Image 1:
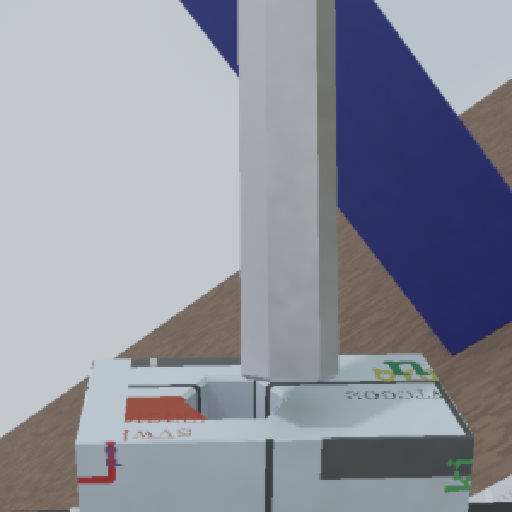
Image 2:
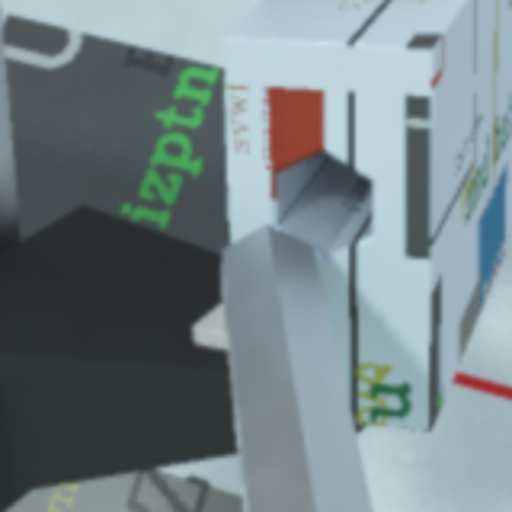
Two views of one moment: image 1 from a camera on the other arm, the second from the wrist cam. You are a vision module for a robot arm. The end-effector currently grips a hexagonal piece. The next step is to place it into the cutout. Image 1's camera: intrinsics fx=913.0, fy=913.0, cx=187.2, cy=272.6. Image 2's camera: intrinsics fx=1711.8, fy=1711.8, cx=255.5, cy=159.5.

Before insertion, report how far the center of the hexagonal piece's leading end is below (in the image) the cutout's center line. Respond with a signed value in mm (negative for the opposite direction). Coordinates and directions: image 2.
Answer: +5.5

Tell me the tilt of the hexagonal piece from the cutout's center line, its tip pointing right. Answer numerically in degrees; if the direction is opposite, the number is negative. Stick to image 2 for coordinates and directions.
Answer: -20
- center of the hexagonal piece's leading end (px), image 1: (289, 378)
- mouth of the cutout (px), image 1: (234, 396)
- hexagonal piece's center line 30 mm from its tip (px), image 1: (287, 83)
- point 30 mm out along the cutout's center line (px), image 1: (235, 115)
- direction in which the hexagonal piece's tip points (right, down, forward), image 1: [0.01, 1.00, -0.03]
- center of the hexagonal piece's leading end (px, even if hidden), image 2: (267, 270)
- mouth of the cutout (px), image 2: (323, 206)
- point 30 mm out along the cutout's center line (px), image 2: (226, 343)
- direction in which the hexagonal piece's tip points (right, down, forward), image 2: [-0.06, -0.35, 0.93]
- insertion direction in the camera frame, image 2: [0.29, -0.34, 0.90]
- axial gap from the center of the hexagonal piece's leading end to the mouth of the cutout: 4.1 mm
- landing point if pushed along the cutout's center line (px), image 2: (279, 253)
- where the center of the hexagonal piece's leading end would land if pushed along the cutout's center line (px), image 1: (289, 414)
